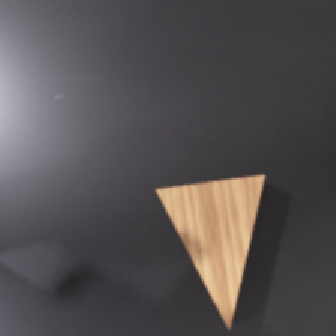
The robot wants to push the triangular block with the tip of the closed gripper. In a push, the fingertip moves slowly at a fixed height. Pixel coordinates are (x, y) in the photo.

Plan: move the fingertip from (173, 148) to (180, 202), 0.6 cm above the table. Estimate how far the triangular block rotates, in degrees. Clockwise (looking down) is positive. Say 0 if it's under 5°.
-31
